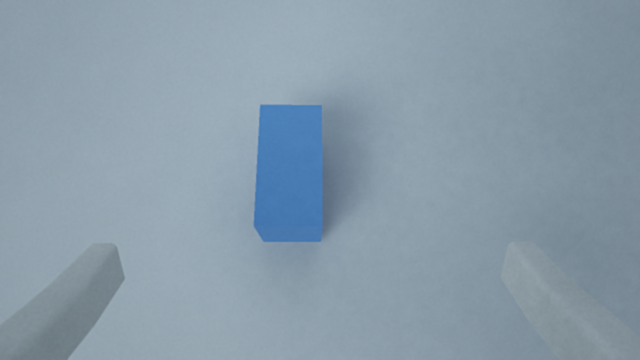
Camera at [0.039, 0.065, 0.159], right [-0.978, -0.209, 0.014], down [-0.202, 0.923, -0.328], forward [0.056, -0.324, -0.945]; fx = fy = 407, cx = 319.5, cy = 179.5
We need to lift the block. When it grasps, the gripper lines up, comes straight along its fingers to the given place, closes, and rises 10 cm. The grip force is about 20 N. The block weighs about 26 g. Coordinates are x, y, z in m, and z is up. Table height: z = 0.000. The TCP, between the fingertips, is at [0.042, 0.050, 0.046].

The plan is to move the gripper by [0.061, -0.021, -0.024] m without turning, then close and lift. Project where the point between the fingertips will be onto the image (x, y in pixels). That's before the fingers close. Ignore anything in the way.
[160, 175]

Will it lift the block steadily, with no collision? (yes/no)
no

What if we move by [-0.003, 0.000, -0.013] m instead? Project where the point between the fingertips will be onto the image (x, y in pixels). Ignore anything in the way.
[322, 269]

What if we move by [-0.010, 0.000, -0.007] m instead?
[346, 272]

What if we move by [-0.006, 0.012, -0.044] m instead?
[322, 313]
